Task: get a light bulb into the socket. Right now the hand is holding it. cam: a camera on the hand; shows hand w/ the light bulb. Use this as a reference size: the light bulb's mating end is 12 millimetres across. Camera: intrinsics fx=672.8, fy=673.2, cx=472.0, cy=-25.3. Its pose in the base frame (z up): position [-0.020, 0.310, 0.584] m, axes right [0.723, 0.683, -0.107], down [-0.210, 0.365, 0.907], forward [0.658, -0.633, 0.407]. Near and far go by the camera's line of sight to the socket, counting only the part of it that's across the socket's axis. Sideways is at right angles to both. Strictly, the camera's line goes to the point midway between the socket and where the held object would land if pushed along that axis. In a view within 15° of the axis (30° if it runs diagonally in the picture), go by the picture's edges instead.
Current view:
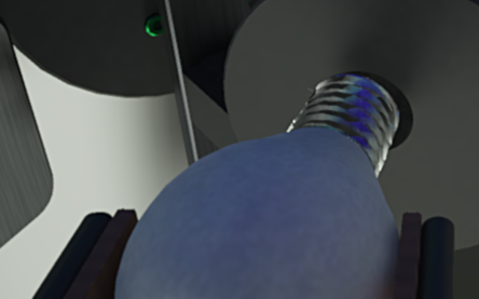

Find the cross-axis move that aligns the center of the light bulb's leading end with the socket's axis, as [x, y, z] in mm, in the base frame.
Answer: [0.1, -0.1, 3.7]
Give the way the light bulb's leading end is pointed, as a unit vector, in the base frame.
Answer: [0.79, -0.62, -0.01]
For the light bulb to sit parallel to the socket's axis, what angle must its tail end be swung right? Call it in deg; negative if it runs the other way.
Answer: -1
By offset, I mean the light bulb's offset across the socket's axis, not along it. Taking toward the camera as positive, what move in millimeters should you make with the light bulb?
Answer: -3.5 mm
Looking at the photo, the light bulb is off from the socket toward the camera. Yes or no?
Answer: Yes
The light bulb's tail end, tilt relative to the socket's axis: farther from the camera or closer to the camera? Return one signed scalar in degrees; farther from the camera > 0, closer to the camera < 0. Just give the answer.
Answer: -2
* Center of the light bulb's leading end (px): (356, 109)
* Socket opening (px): (365, 112)
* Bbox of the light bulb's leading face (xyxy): [313, 71, 398, 146]
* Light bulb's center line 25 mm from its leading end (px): (275, 260)
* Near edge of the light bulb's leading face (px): (373, 77)
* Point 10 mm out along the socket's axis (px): (340, 161)
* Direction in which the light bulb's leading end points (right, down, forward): [0.15, -0.40, 0.91]
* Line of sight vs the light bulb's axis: 39°
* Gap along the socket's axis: 0.0043 m
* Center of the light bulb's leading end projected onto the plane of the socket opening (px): (366, 90)
